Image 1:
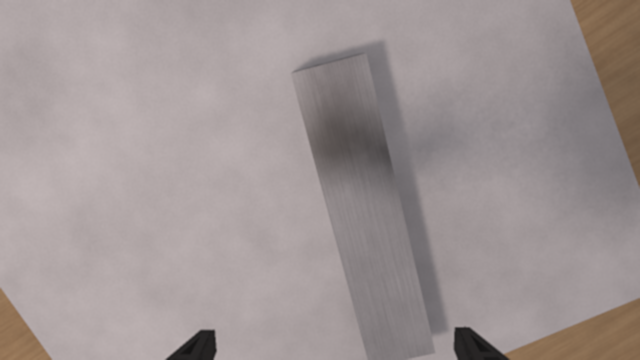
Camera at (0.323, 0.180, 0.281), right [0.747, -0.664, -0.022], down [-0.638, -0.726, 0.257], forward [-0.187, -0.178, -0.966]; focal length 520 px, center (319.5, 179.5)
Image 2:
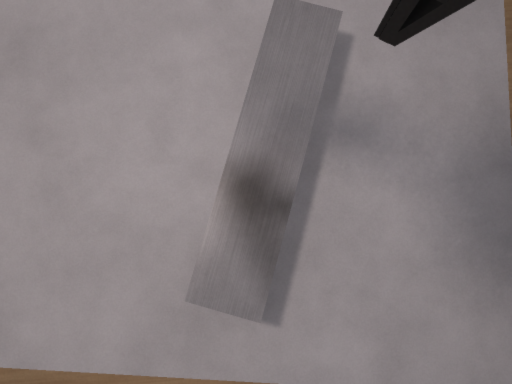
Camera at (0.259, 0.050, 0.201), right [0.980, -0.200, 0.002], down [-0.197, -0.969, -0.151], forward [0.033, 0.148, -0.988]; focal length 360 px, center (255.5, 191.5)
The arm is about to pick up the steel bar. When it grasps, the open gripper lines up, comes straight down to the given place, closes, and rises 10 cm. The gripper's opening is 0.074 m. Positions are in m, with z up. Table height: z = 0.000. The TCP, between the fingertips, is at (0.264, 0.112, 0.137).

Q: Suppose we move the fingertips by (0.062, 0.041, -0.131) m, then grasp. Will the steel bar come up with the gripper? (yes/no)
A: no

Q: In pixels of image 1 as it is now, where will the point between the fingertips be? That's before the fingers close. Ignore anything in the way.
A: (370, 77)

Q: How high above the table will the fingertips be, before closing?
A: 0.006 m

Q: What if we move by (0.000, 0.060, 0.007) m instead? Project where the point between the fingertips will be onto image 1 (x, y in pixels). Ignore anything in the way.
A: (191, 207)

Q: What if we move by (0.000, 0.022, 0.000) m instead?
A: (286, 291)

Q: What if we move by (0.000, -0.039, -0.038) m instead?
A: (399, 353)

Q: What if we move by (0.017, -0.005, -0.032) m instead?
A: (378, 274)
